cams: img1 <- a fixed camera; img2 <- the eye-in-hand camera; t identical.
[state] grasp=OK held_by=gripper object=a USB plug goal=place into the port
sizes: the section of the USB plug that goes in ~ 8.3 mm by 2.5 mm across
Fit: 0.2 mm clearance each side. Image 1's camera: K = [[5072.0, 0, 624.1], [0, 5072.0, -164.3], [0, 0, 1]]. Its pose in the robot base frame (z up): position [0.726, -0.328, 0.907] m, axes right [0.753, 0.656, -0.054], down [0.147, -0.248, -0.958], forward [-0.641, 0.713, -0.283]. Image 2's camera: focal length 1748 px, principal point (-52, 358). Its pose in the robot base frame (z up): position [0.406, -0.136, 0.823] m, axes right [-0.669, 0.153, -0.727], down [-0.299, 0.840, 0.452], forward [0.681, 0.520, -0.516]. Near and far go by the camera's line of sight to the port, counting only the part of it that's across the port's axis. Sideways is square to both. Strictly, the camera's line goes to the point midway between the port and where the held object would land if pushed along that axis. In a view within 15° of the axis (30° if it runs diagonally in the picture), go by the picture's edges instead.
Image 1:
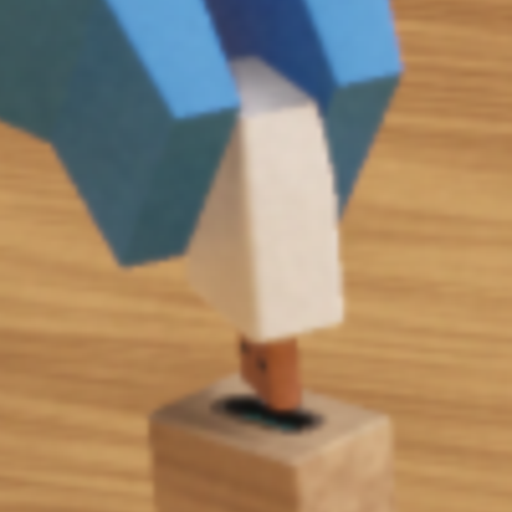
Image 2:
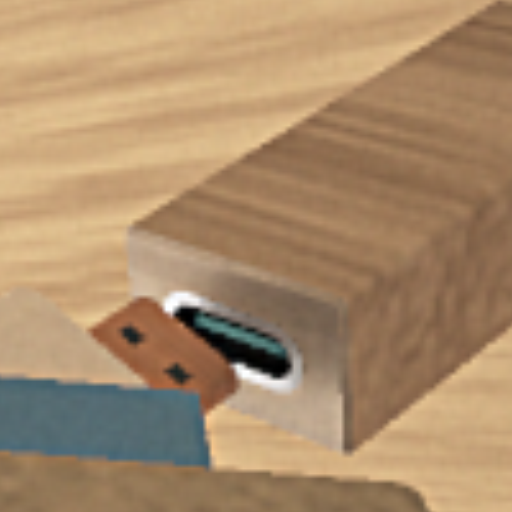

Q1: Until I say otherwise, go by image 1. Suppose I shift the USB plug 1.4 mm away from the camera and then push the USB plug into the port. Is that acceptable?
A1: No. Twist the USB plug 24° counterclockwise, as seen from its rear end. Then make that move, and push it straight in.
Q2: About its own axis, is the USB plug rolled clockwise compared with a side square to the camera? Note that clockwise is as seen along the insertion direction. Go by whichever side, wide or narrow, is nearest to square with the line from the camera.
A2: No
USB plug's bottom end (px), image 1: (271, 392)
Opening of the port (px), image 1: (267, 414)
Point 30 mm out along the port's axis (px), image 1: (238, 40)
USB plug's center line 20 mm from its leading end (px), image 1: (252, 144)
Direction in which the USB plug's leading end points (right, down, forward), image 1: [0.05, 0.96, 0.28]
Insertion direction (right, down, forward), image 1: [0.05, 0.96, 0.28]
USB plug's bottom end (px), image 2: (188, 342)
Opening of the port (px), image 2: (231, 340)
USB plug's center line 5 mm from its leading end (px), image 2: (130, 382)
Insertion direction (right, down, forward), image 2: [0.73, -0.45, 0.52]
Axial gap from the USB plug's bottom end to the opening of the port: 2.3 mm
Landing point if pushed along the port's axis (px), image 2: (213, 325)
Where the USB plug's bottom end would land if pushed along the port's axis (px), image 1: (273, 420)
